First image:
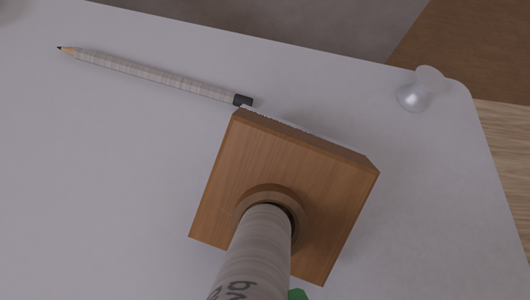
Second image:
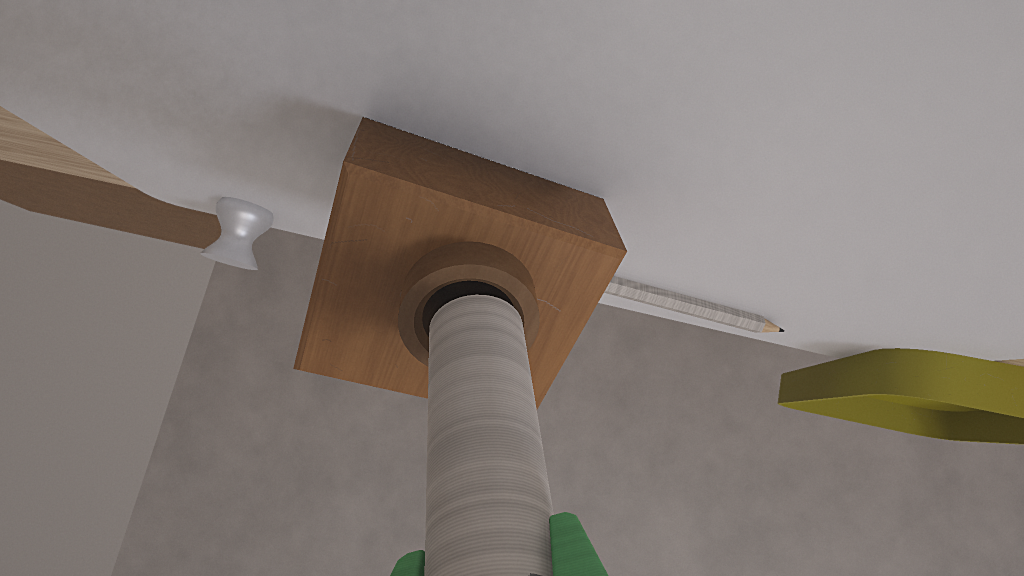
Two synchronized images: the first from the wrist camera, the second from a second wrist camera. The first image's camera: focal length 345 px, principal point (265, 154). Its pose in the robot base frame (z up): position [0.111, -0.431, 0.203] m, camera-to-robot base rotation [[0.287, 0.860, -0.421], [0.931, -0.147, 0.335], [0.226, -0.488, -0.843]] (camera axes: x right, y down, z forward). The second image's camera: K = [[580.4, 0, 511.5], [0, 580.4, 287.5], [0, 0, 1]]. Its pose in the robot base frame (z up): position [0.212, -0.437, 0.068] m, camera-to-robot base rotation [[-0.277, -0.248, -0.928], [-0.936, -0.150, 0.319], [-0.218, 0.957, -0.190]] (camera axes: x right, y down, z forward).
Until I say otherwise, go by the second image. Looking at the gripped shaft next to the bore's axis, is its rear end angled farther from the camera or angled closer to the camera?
Farther
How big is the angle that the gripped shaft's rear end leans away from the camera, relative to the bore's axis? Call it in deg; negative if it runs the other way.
5
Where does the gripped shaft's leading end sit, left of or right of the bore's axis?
Right
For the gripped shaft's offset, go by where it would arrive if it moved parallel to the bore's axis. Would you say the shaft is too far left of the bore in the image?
No
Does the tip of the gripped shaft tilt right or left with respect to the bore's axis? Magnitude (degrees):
2° left
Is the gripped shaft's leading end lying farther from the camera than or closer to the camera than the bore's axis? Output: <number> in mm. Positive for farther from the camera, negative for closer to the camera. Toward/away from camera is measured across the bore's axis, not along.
0.5
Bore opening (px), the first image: (269, 227)
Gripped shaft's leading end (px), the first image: (265, 228)
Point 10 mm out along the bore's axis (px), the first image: (268, 238)
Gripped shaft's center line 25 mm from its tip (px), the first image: (259, 252)
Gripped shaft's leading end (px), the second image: (476, 330)
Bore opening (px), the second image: (469, 324)
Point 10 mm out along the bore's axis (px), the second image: (469, 349)
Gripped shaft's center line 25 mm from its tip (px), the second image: (481, 407)
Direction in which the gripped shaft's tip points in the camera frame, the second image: [-0.10, -0.63, 0.77]
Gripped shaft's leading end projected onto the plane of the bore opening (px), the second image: (476, 325)
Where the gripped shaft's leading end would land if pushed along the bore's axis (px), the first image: (265, 226)
